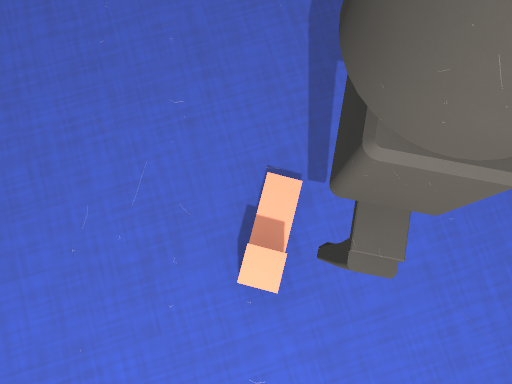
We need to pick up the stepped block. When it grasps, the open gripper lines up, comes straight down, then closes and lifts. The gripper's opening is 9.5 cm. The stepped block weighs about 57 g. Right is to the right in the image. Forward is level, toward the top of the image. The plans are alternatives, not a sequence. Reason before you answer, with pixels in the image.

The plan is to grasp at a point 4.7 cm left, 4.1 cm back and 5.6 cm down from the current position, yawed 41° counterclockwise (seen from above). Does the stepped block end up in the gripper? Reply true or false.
Open fingertips: (241, 197) and (301, 299)
Their height above the table: 2.7 cm
Way in: clear.
The fingers overlap it by 1.7 cm from their tips.
They meet a corner or a slope.
That's too steep for friction to hold.
Answer: false

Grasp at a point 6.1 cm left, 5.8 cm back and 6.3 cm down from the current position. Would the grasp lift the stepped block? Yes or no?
Open fingertips: (240, 328) and (263, 211)
Their height above the table: 2.1 cm
Way in: clear.
The fingers overlap it by 2.4 cm from their tips.
Width at the pads: 3.0 cm
Once gripped, the pads press on it head-on.
Weight: about 57 g
Center of mass: (266, 250), 1.7 cm horizontally from the middle of where it's gripped
The pads can hold that.
Answer: Yes
